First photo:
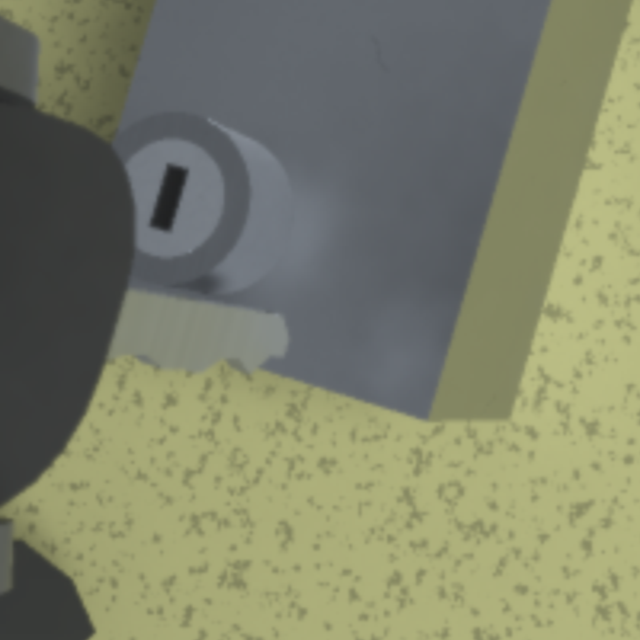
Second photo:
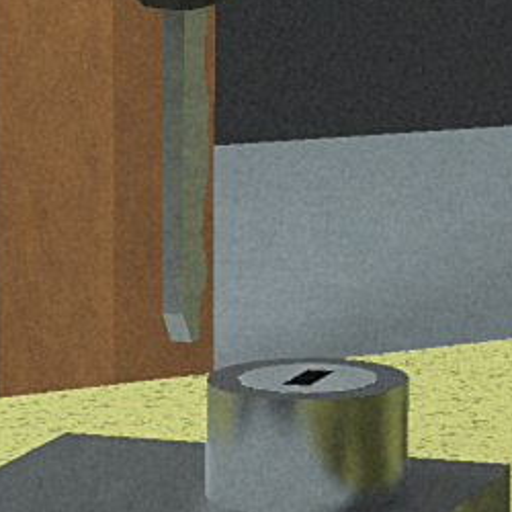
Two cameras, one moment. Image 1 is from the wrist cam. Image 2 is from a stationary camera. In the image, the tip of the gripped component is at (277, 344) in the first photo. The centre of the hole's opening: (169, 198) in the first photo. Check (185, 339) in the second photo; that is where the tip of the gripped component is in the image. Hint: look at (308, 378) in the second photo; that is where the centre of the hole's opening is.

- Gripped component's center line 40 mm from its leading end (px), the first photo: (29, 317)
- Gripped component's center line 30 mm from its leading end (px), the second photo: (186, 23)
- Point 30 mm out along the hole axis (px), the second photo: (310, 46)
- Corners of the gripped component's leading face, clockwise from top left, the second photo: (171, 340), (179, 337), (199, 338), (191, 342)
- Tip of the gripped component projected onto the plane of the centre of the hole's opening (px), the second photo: (185, 343)
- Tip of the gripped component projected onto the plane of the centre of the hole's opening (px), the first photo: (279, 345)
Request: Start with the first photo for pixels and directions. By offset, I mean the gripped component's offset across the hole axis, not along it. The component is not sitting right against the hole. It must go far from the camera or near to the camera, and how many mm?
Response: Far from the camera, by 15.5 mm.
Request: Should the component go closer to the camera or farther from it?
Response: Farther
